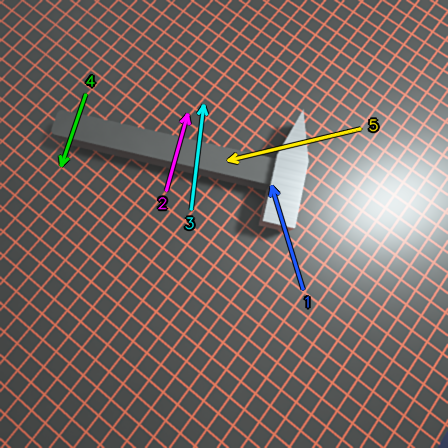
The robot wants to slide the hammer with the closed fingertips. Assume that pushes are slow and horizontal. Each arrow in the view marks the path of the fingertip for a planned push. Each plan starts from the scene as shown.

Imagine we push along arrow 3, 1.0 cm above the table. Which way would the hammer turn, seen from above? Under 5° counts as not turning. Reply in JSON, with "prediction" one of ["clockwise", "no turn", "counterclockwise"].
{"prediction": "clockwise"}

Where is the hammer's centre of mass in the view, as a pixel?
(271, 177)

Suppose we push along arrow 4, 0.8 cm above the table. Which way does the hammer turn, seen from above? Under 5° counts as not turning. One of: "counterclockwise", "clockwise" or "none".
counterclockwise

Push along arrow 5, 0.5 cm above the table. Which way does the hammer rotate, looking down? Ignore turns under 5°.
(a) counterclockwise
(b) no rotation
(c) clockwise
a
